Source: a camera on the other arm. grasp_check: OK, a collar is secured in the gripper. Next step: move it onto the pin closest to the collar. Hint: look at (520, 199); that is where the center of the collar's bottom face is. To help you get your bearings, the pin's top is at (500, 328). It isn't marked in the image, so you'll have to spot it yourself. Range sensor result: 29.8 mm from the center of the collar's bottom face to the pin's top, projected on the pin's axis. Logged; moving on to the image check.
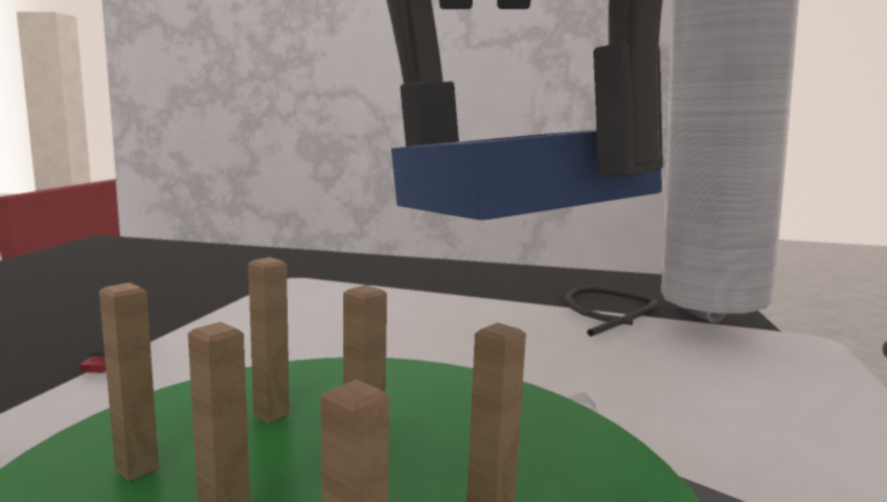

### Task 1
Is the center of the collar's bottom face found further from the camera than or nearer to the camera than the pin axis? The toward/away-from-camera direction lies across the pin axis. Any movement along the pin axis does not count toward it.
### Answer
nearer

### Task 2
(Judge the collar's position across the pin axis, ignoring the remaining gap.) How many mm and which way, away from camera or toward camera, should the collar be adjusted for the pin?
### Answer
1.9 mm away from the camera.

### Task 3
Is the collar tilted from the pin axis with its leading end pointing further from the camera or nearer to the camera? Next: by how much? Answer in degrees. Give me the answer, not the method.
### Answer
nearer, 1°

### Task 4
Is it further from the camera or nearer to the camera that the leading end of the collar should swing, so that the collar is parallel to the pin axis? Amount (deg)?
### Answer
further, 1°

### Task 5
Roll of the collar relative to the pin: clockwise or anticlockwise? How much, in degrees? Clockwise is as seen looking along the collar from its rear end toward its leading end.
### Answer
clockwise, 25°

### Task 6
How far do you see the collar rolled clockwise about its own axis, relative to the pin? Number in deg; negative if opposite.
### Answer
25

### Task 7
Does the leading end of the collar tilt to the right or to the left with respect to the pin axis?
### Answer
right

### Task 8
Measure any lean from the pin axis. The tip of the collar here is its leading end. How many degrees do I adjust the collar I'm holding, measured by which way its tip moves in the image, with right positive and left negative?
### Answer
-7°

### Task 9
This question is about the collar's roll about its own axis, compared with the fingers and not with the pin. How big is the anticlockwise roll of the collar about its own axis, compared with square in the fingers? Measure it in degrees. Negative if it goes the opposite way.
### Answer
-18
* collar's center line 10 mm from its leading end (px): (516, 152)
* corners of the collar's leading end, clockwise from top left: (394, 205), (545, 185), (666, 192), (481, 221)
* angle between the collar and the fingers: 0°
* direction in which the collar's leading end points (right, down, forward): [0.09, 0.98, 0.18]
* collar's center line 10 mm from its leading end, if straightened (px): (523, 152)
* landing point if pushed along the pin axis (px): (511, 332)
